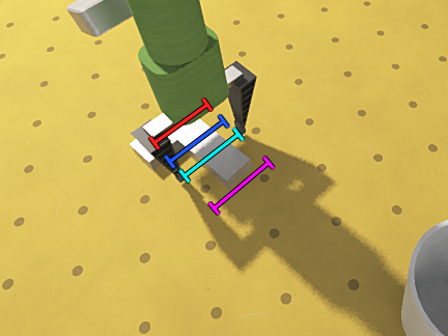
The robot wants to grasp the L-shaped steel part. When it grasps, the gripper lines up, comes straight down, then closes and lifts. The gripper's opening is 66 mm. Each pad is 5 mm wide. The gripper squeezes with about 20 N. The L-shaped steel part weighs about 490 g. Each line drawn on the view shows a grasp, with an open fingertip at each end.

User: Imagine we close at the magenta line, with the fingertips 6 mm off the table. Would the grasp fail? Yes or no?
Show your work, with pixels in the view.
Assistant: Open fingertips: [214, 208] and [268, 162]
Way in: clear.
Between the pads: nothing. They close 6 mm to the side of it.
Answer: Yes
